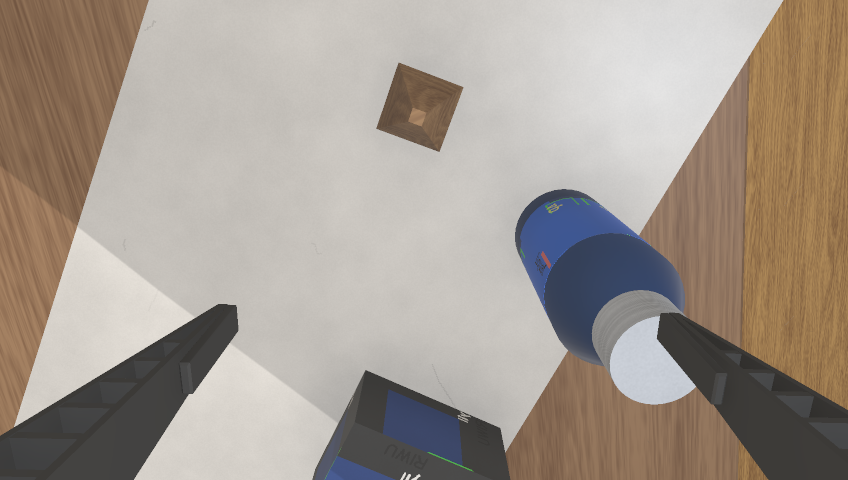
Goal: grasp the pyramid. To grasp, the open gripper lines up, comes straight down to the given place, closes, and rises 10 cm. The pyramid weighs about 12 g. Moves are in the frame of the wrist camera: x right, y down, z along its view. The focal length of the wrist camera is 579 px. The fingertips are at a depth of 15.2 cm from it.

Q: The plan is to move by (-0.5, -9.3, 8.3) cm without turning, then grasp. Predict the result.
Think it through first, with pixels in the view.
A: Open fingertips: (290, 60) and (561, 65)
Their height above the table: 2.9 cm
Way in: clear.
Between the pads: nothing. They close 0.7 cm to the side of it.
Answer: The fingers miss it, and close on air.

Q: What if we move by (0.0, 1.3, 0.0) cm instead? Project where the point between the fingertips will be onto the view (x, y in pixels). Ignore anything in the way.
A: (448, 371)

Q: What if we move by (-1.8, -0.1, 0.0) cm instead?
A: (379, 318)
